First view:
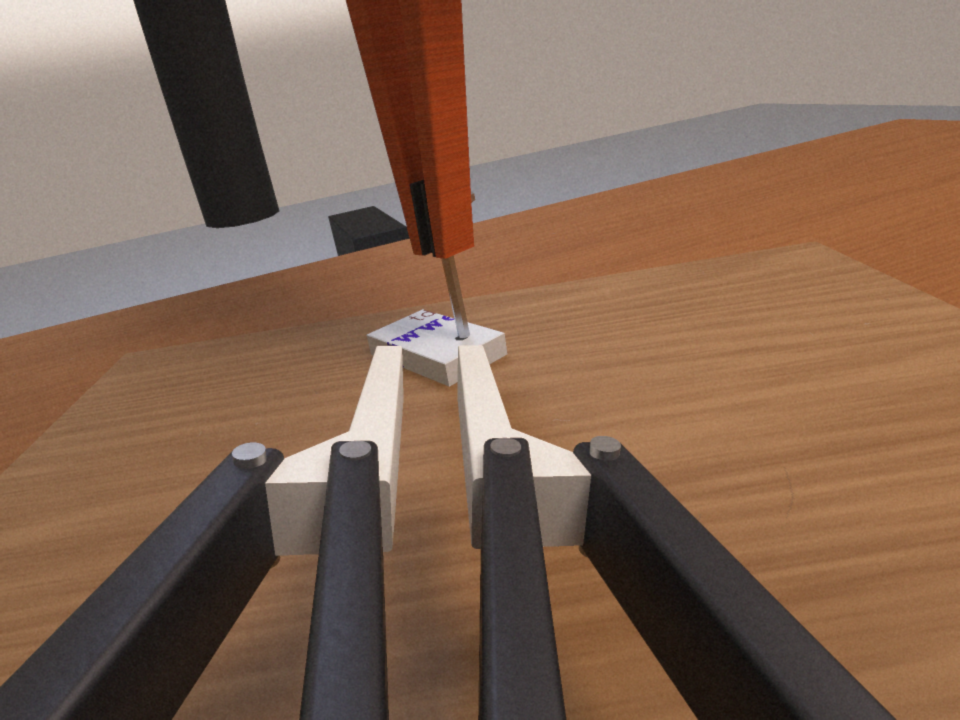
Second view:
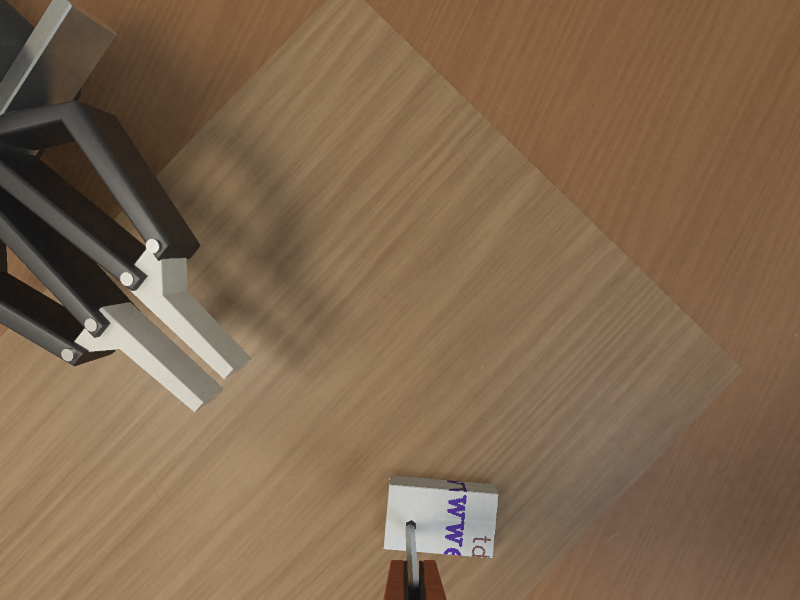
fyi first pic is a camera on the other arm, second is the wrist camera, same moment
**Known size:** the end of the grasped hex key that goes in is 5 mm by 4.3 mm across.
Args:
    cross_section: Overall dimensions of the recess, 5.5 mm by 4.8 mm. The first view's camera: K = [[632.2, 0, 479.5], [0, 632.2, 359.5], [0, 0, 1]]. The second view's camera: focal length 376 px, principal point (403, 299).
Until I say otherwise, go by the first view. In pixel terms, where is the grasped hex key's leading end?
(464, 336)

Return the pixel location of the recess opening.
(461, 337)

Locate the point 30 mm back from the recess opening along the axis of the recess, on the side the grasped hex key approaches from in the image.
(448, 264)

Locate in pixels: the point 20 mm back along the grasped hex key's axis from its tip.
(454, 288)

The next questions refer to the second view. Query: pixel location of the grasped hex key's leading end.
(409, 529)

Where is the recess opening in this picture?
(410, 525)

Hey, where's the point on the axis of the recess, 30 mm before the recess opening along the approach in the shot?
(413, 572)

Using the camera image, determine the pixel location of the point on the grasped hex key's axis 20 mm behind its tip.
(411, 556)

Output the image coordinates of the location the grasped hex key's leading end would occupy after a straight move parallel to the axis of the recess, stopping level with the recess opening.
(409, 528)

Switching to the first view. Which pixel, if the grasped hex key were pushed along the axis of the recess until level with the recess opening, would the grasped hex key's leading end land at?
(464, 336)

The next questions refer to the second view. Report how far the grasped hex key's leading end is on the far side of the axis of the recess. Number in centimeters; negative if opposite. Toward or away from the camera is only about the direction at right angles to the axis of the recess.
0.13

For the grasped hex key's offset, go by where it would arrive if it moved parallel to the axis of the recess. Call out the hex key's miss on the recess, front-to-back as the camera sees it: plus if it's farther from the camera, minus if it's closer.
+1.3 mm

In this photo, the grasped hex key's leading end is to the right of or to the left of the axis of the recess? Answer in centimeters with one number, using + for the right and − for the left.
-0.06

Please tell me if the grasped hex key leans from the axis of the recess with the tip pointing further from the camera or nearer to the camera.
further

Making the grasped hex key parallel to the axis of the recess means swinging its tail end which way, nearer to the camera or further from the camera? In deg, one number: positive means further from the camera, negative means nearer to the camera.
3

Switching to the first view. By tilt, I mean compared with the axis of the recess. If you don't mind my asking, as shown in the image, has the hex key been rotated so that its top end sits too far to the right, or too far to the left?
Its top end sits 2° too far to the left.

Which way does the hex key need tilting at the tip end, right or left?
Left

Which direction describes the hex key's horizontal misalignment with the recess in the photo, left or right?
Right
